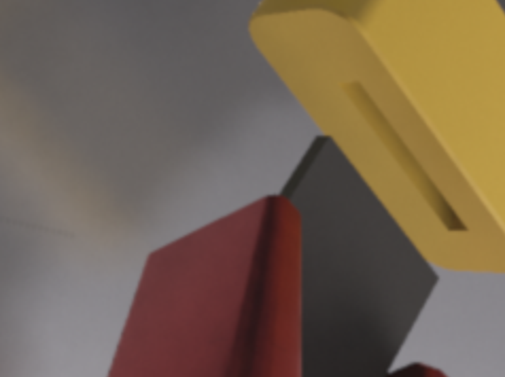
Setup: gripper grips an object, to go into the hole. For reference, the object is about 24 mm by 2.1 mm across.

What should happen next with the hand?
It's lined up and straight, so slide it straight in.

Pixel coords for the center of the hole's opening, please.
(405, 159)

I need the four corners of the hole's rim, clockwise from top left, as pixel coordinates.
(338, 83), (359, 81), (469, 230), (448, 230)

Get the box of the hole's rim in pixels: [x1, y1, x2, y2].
[338, 81, 469, 230]

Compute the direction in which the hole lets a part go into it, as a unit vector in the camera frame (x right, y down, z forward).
[0.48, -0.70, 0.52]

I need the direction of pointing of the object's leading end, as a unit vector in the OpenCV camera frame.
[0.49, -0.70, 0.52]

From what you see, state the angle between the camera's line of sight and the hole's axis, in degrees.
59

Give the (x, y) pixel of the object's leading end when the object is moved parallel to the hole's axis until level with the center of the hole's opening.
(407, 161)
